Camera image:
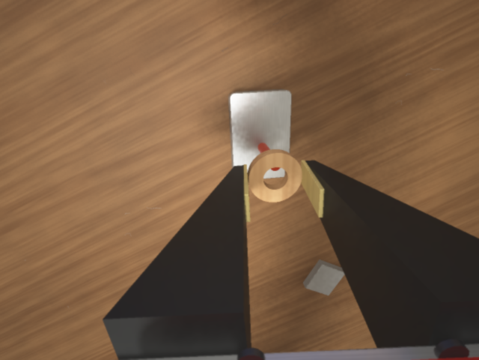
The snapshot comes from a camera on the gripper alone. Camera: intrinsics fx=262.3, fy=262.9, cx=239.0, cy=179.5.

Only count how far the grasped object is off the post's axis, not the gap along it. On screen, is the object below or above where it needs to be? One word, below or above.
below

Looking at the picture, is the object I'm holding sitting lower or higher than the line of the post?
lower

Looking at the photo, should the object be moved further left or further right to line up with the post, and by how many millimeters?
Further right, 3 mm

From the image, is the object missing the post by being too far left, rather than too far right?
Yes
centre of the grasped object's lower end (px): (273, 173)
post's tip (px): (275, 165)
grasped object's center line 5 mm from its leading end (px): (274, 177)
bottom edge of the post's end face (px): (275, 171)
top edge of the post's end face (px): (275, 159)
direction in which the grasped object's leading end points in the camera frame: [-0.09, -0.43, 0.90]
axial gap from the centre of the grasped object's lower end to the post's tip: 7 mm
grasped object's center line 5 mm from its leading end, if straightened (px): (275, 176)
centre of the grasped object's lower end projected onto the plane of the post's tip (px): (270, 169)
